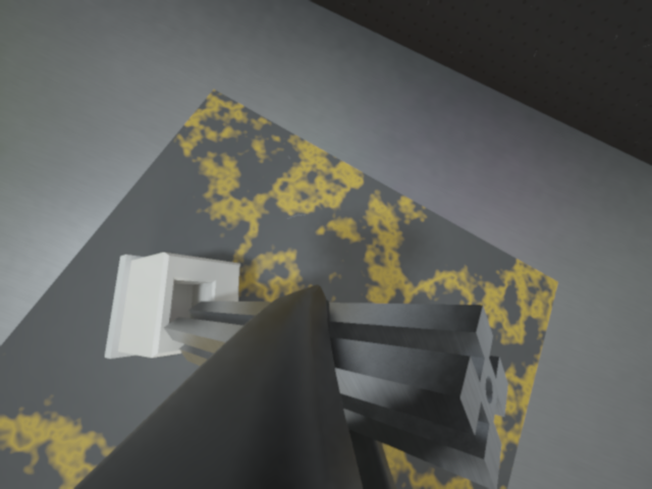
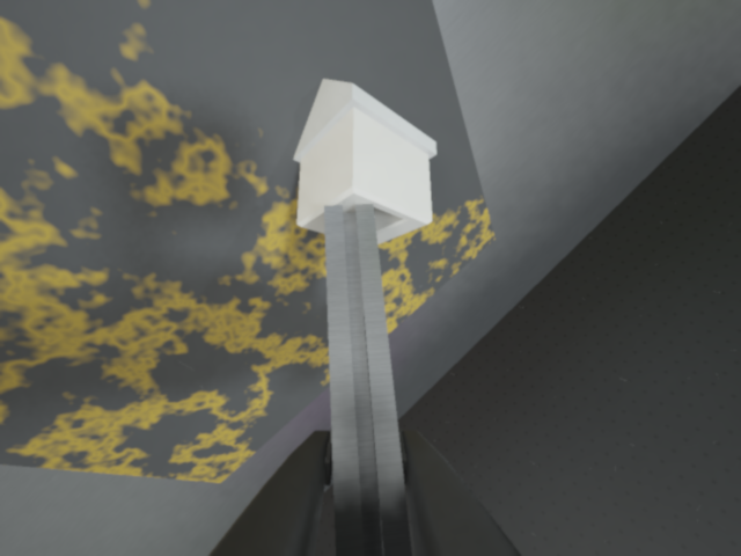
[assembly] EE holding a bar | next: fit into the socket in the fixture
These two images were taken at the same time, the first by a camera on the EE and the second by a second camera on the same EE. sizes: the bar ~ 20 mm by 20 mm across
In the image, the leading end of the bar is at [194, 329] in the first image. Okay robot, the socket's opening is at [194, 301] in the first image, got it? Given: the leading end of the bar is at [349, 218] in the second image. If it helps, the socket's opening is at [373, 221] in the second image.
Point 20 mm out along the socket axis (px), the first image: [218, 300]
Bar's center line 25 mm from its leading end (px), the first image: [217, 334]
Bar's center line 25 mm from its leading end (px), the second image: [352, 270]
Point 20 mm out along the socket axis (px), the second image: [373, 262]
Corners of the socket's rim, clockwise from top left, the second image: [342, 223], [370, 207], [404, 220], [374, 234]
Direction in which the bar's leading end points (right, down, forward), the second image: [-0.09, -0.92, 0.39]
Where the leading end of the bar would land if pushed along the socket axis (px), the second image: [349, 213]
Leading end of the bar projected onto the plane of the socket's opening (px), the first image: [191, 329]
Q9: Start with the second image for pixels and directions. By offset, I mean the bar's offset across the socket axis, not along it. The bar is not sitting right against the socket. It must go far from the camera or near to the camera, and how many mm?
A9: Far from the camera, by 8.6 mm.
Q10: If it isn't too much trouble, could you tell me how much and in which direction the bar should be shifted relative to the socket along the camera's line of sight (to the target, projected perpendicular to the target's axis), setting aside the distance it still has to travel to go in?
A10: 8.6 mm away from the camera
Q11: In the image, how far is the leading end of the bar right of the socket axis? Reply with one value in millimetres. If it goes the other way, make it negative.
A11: -10.8
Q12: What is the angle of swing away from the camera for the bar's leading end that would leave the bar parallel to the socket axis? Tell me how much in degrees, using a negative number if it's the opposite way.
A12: -9
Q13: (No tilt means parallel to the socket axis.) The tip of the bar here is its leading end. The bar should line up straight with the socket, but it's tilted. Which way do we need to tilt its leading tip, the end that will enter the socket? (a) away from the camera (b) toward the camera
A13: b
